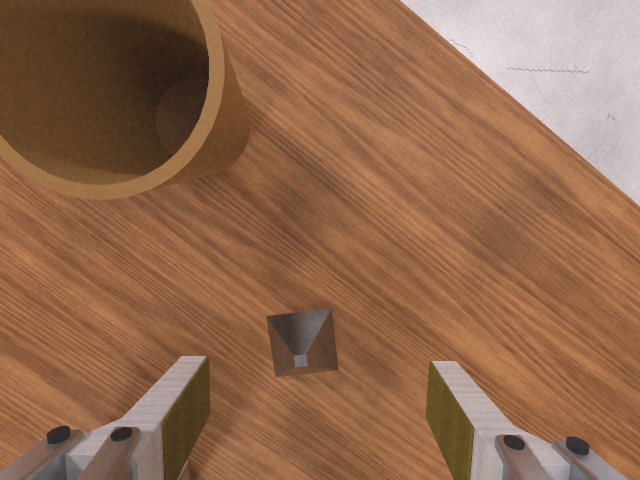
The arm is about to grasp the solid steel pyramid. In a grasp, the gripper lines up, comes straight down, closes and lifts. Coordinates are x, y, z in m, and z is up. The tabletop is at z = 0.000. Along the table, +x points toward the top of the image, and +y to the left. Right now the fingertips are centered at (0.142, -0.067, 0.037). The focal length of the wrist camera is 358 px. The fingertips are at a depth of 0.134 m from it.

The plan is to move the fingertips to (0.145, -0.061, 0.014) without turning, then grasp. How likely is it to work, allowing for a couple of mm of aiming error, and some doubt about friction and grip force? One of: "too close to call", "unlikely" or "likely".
unlikely
